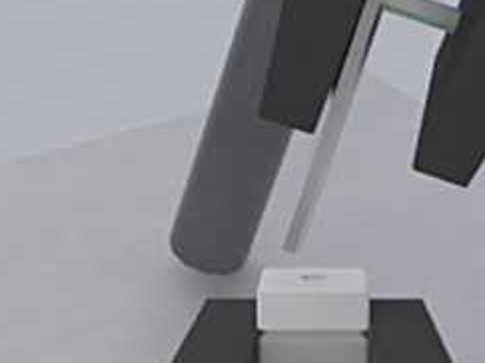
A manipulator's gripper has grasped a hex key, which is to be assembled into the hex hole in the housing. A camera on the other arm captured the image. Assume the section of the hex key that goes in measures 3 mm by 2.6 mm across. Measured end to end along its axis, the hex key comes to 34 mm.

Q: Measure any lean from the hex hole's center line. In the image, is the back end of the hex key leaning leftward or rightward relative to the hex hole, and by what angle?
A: Rightward, 19°
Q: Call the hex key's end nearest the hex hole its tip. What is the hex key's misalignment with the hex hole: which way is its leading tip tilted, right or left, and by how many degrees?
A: Left, 19 degrees
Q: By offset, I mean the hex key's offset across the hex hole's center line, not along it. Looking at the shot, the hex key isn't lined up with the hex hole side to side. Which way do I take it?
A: Right
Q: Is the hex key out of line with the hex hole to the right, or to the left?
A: left
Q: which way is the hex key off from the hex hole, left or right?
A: left
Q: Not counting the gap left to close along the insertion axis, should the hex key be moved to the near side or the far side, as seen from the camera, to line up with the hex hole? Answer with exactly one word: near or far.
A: near
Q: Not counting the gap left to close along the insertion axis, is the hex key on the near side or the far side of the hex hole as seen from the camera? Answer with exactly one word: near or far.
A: far
